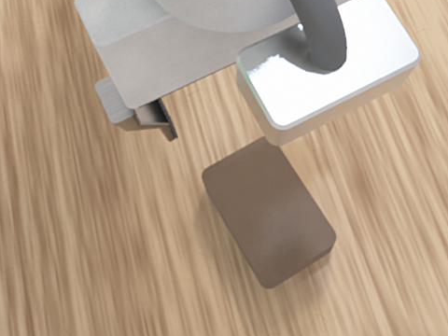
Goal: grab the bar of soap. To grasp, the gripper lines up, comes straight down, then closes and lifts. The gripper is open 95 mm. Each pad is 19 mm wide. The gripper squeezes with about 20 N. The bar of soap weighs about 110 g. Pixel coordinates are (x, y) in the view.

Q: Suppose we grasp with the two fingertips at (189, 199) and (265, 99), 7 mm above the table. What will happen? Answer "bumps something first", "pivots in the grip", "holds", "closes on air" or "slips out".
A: slips out
